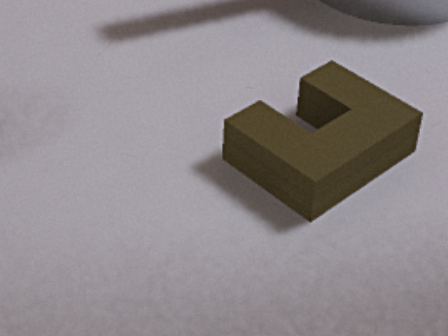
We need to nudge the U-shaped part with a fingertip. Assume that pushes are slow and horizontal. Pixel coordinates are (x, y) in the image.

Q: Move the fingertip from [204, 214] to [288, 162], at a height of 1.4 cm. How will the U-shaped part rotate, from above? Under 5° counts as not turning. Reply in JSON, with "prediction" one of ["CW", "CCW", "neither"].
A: {"prediction": "neither"}
